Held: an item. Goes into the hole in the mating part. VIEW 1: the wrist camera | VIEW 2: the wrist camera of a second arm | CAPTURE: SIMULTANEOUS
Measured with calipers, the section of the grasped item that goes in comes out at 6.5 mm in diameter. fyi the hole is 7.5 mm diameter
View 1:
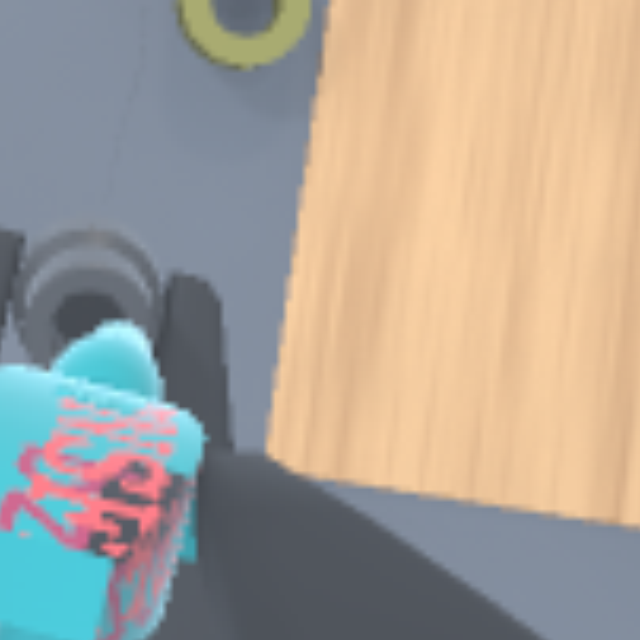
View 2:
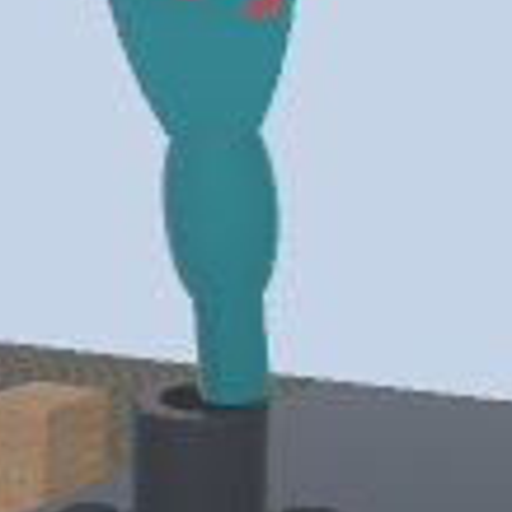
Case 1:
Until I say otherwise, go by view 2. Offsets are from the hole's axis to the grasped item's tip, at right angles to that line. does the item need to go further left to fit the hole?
yes
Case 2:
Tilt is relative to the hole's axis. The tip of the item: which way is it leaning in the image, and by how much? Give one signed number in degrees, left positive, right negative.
-5°
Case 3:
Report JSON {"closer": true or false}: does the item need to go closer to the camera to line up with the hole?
{"closer": false}
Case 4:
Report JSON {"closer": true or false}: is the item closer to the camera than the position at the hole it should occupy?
{"closer": true}
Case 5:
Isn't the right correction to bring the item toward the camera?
No
